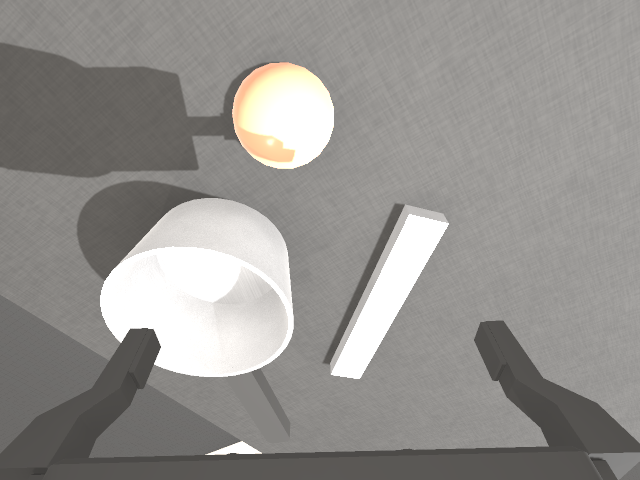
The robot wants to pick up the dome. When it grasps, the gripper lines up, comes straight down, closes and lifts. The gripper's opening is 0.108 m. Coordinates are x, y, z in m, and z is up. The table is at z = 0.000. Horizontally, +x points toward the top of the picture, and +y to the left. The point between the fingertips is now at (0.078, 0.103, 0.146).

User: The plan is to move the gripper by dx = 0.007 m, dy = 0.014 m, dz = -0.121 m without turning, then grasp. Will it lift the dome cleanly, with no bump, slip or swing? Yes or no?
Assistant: No

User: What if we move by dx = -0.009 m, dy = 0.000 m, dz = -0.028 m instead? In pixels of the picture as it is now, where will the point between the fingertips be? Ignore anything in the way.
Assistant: (317, 293)

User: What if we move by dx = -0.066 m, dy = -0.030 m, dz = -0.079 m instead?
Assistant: (364, 303)

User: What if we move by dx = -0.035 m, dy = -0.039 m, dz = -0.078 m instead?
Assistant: (384, 265)

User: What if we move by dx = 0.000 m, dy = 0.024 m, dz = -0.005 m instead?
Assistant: (248, 324)
